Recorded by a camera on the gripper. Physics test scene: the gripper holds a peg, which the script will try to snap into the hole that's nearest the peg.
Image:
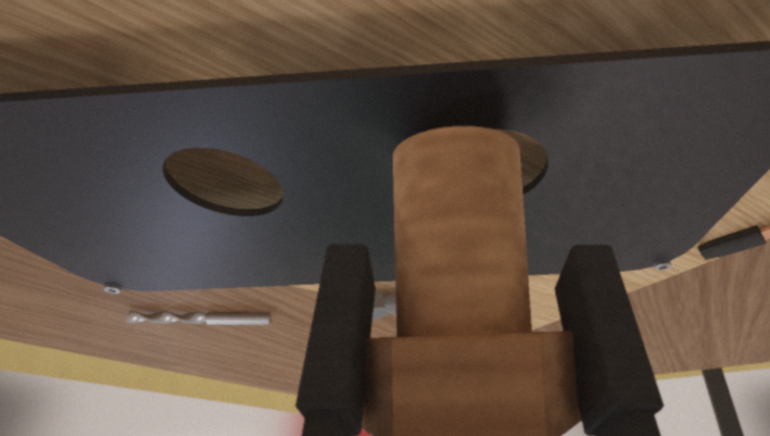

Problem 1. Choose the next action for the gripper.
Tilt the peg's rear end 18.0° toward the camera, pivoting on its tip. Move the peg 7.5 mm right and 13.3 mm away from the camera. Then push it straight in.
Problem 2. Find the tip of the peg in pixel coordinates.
[455, 156]
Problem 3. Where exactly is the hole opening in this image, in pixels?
[490, 171]
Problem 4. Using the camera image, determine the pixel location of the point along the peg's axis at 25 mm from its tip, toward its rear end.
[461, 273]
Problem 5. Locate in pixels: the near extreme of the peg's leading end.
[450, 127]
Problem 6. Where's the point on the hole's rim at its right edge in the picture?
[548, 166]
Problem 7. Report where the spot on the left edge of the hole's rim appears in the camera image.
[434, 176]
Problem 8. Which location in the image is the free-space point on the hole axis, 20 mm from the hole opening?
[497, 242]
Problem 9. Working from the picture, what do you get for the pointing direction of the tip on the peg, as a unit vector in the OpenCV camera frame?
[-0.03, -0.99, 0.16]
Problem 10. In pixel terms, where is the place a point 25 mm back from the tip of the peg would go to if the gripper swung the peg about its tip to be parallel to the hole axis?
[460, 261]
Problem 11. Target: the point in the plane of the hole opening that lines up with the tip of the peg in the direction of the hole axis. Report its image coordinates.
[454, 135]
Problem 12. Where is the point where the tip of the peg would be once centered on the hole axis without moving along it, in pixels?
[492, 191]
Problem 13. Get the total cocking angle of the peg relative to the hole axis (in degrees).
18.0
